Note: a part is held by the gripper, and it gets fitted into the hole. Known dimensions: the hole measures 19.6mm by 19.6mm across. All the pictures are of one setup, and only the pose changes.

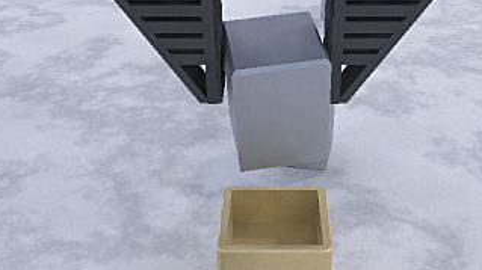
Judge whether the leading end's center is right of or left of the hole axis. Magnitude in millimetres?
0.4 mm right

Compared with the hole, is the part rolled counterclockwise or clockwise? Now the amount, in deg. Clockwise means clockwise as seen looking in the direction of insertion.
10° counterclockwise

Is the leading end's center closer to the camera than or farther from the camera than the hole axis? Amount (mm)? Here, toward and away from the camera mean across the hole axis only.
13.3 mm farther

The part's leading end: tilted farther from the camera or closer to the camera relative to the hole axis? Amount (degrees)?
13° farther
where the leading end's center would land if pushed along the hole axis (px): [276, 181]

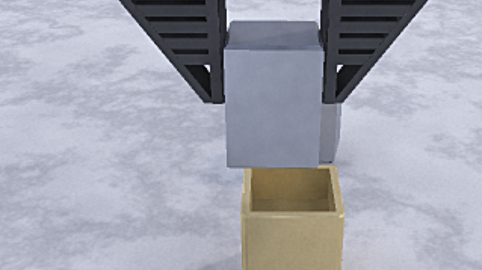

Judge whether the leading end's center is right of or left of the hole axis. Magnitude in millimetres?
4.4 mm left

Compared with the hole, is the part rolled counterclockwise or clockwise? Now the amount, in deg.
0°

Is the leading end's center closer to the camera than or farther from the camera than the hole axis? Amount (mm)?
6.4 mm closer

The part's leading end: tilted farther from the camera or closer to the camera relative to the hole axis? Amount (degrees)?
2° closer
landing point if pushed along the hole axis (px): [272, 203]
